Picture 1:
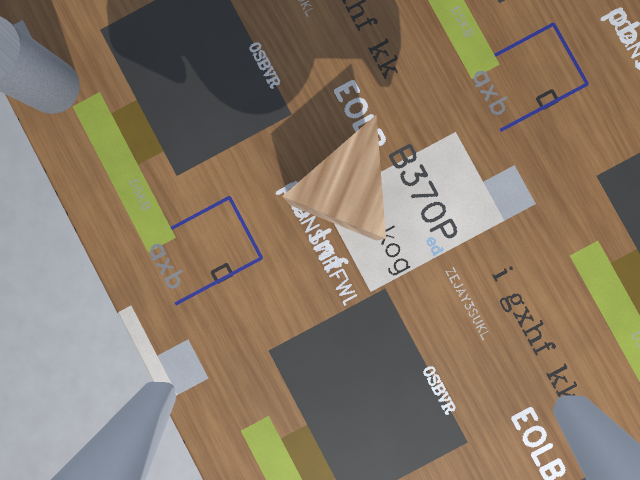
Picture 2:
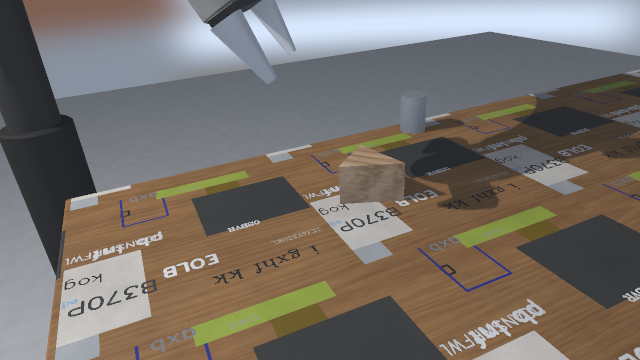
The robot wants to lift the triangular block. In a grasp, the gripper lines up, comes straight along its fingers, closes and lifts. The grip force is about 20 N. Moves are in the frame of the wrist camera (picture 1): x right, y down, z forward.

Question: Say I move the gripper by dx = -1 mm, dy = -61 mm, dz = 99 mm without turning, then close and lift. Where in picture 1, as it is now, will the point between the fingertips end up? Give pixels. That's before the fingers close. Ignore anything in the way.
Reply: (340, 196)

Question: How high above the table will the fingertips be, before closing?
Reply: 26 mm

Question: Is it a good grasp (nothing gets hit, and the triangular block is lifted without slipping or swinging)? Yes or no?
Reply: Yes
